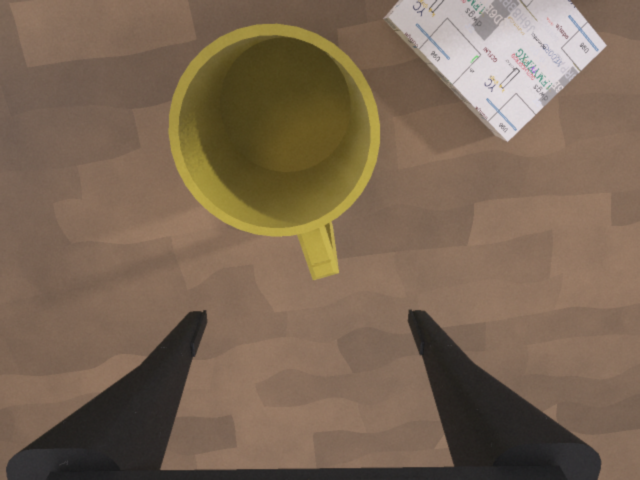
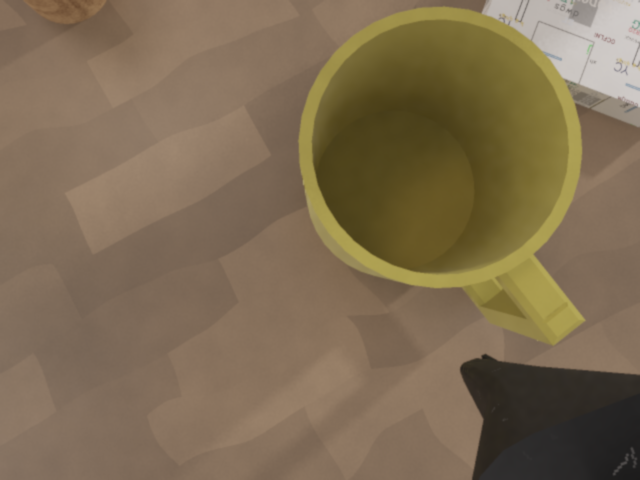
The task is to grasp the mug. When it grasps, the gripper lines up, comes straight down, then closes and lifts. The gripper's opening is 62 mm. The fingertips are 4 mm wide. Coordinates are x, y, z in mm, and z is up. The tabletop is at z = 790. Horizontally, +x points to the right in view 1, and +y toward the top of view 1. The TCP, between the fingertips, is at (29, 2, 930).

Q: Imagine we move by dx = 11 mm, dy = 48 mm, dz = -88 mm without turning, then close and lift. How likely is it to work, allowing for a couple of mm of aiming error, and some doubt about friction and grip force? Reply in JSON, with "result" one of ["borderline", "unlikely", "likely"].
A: {"result": "likely"}

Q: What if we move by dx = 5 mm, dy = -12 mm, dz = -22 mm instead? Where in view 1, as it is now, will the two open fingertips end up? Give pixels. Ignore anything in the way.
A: (236, 313) and (409, 312)

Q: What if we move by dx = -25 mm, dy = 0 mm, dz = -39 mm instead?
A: (161, 263) and (323, 263)

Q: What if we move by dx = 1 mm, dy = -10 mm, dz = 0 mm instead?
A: (211, 343) and (407, 342)

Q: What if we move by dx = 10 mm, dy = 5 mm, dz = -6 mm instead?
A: (240, 292) and (435, 291)

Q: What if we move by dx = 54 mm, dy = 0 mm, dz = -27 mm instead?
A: (372, 275) and (542, 274)

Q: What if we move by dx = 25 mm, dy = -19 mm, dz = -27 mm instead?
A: (292, 320) and (456, 320)

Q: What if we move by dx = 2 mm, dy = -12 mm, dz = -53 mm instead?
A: (238, 274) and (385, 273)

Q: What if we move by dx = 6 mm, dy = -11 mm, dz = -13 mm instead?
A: (234, 324) and (415, 323)
